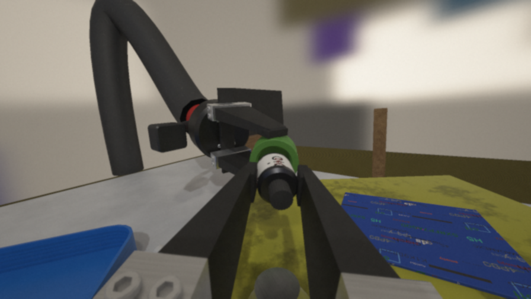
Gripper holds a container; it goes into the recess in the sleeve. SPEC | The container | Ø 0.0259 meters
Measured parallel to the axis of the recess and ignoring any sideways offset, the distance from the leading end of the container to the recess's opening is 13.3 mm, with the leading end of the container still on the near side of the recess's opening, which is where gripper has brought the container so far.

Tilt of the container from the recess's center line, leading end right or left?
left
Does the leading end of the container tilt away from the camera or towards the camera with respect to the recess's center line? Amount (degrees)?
1° away
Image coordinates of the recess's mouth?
(273,163)
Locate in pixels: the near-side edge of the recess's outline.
(275,147)
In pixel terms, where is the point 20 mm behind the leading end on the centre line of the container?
(276,180)
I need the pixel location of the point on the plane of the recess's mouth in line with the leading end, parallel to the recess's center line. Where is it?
(273,160)
